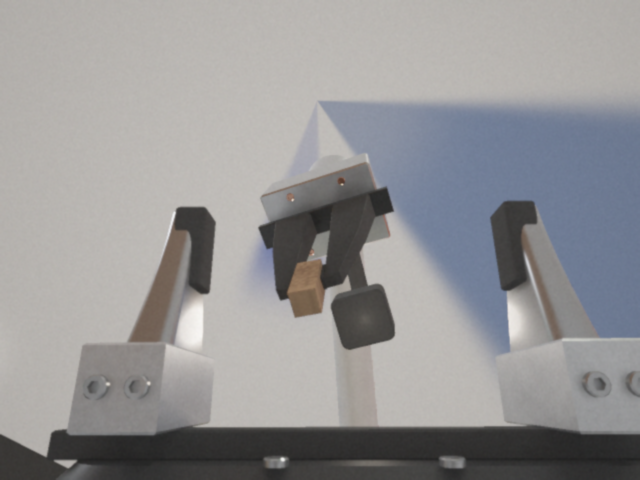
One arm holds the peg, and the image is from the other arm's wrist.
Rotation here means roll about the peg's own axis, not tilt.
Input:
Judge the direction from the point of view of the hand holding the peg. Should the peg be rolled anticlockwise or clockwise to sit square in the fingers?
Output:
clockwise
